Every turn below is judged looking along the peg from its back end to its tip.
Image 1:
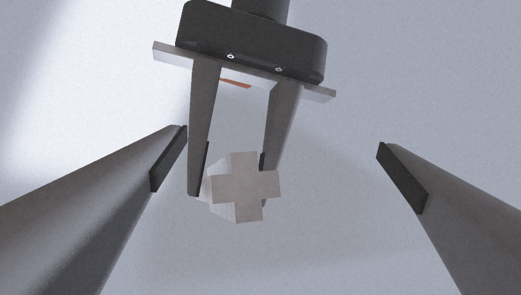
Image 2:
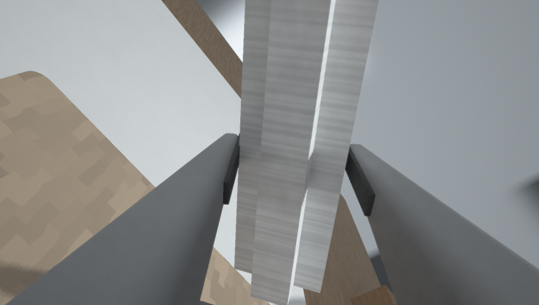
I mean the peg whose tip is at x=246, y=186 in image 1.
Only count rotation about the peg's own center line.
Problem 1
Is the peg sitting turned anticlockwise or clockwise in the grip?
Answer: clockwise
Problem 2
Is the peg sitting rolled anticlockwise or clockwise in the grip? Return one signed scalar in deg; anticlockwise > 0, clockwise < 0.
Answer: -15
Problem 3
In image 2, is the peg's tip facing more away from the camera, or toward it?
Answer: away
